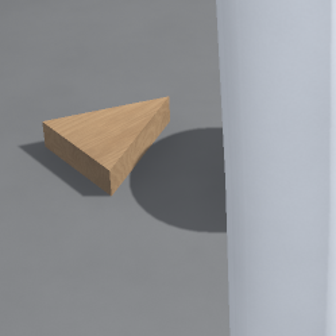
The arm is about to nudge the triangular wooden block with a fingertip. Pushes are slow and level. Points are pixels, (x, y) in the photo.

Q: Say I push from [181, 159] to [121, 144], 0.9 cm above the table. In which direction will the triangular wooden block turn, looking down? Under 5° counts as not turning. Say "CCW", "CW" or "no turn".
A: no turn
